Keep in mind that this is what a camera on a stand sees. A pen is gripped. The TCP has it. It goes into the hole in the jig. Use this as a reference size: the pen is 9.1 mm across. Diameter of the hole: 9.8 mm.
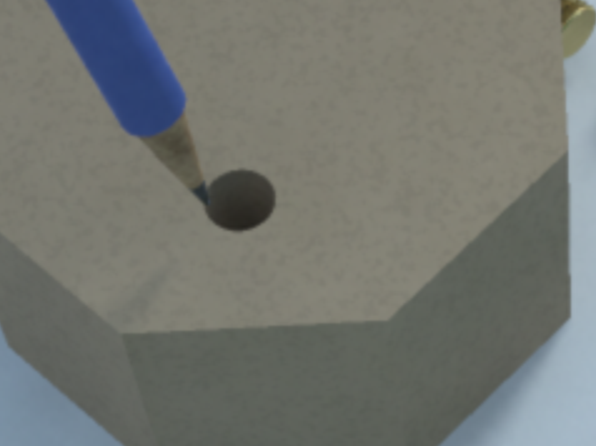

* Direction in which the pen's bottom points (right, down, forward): [0.29, 0.48, 0.83]
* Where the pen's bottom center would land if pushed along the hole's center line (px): (211,220)
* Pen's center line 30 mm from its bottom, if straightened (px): (174,68)
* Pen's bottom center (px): (207,203)

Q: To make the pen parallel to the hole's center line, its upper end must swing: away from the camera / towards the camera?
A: Towards

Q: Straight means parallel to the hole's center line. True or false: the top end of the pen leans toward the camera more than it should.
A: False
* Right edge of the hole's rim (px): (275,192)
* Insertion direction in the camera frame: [0.06, 0.40, 0.92]
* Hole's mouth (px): (239,200)
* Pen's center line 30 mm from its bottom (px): (120,52)
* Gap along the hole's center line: 4.1 mm
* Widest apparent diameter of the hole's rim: 73 px
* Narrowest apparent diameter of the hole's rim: 61 px

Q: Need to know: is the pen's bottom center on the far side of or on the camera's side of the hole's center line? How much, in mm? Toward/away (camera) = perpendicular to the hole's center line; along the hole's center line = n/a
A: Camera's side, 2.1 mm

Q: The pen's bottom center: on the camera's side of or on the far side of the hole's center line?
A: Camera's side

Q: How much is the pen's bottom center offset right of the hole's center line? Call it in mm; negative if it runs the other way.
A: -4.3

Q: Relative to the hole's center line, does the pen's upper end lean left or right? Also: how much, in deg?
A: Left, 12°
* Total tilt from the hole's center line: 15°
